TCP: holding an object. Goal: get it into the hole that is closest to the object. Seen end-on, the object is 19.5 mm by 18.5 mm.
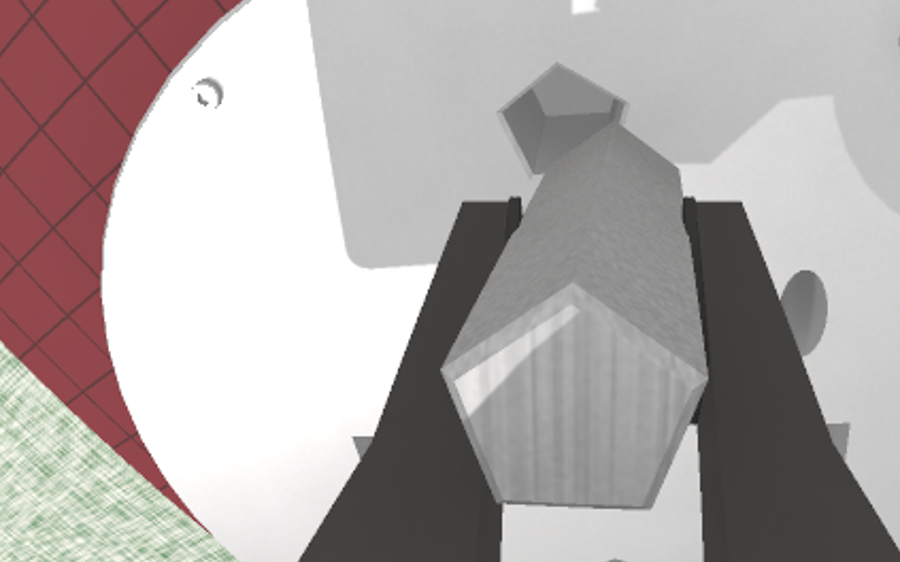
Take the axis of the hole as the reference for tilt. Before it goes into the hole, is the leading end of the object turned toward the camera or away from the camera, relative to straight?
away
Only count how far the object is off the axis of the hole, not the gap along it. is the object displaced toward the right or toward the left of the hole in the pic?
toward the right
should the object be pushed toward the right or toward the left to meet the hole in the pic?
toward the left
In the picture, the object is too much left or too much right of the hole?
Too much right
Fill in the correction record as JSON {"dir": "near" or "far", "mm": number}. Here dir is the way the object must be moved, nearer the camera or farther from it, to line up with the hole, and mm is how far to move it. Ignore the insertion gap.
{"dir": "near", "mm": 3.3}
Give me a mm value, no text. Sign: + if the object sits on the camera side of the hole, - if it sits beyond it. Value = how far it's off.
-3.3
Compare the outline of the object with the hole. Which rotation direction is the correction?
Counterclockwise
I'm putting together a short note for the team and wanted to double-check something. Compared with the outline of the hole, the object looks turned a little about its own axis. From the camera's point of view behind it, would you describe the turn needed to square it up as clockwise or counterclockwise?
Counterclockwise
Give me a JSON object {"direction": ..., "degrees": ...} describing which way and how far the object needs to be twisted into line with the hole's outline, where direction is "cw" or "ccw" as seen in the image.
{"direction": "ccw", "degrees": 5}
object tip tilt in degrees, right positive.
3
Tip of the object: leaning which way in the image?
Right
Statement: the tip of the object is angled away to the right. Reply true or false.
true
